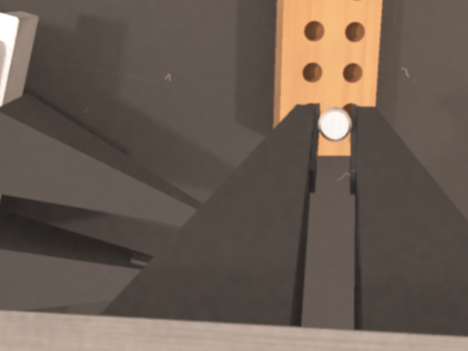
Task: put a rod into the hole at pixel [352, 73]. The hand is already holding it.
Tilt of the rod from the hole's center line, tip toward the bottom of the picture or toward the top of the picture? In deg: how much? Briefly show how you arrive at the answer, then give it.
Tip at (335, 120)
30 mm back along its center line: (334, 124)
If it were straight, that would be at (365, 152)
The difference has a component of 27.0 px toward the top of the picture
At about 4.63 px/mm, that's 27.0 / 4.63 = 5.8 mm
Its rear end leans asin(5.8 / 30) = 11° that way, so its tip points toward the bottom of the picture
Answer: Down, 11°
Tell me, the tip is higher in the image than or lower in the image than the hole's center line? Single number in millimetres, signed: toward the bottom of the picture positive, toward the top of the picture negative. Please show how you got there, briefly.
Tip at (335, 120), hole at (352, 73)
Gap along the axis ≈ 58.6 mm
Pushed straight in, it lands at (299, 81)
Its miss has a component of 7.1 px toward the bottom of the picture
Scale that way ≈ 2.91 px/mm
Offset = 7.1 / 2.91 = 2.4 mm
Answer: 2.4
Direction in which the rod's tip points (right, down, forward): [0.08, -0.04, 1.00]
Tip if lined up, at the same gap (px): (405, 108)
